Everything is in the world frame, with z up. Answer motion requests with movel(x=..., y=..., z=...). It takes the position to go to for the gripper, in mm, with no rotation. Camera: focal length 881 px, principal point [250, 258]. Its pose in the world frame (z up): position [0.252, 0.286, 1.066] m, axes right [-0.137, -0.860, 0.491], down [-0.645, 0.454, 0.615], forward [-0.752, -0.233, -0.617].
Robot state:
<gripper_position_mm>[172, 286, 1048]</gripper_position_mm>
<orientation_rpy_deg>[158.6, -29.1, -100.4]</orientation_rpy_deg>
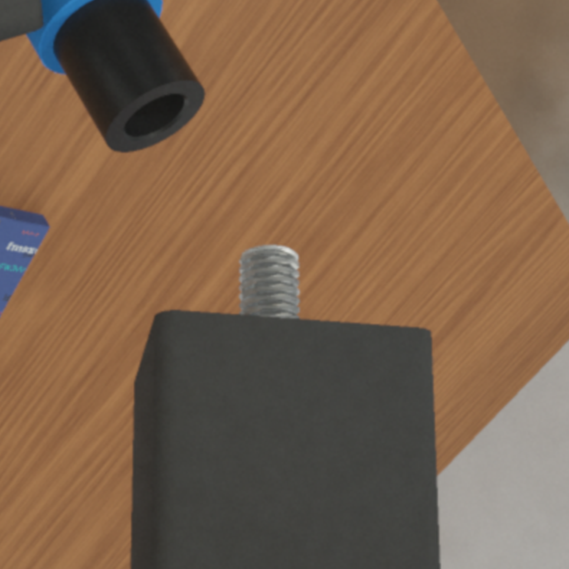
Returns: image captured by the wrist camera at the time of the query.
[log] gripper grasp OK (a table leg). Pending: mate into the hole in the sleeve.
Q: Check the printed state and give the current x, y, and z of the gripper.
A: [172, 286, 1048]
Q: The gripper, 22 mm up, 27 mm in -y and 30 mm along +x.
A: movel(x=202, y=259, z=1070)
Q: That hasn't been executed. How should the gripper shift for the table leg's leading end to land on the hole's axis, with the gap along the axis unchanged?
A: movel(x=174, y=289, z=1049)
